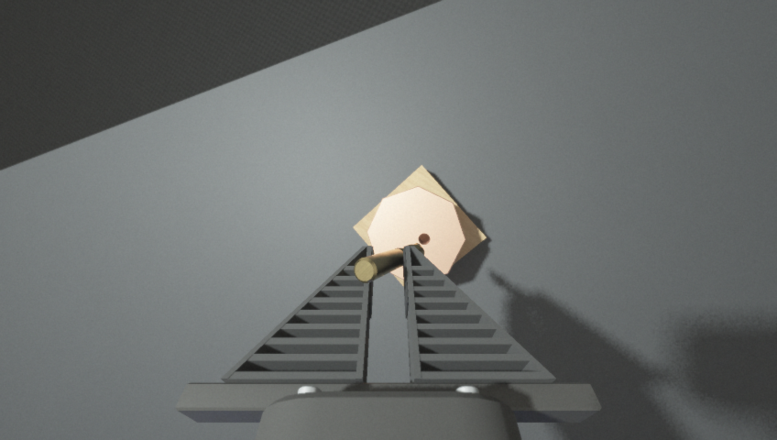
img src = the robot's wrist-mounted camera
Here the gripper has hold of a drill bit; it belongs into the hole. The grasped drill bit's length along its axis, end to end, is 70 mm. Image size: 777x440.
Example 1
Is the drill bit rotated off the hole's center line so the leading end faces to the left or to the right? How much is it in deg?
right, 11°
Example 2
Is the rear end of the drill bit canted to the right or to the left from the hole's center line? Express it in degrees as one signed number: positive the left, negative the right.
11
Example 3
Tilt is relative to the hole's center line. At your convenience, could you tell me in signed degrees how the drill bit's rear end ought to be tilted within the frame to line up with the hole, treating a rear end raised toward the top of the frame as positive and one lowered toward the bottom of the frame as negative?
-3°
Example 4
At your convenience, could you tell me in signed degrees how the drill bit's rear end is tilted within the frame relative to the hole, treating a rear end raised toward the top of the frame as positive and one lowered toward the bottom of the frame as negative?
+3°
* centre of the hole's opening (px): (424,239)
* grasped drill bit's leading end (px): (419,249)
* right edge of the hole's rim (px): (430,239)
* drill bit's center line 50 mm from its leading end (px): (387,261)
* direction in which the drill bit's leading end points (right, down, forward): [0.35, 0.00, 0.94]
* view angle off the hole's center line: 7°
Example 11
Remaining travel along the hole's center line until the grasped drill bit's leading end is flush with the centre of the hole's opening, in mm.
Unclear from nearly end-on: probably 33 to 53 mm. A side view would help.
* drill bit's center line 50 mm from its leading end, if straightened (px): (412,270)
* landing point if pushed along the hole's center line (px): (423,239)
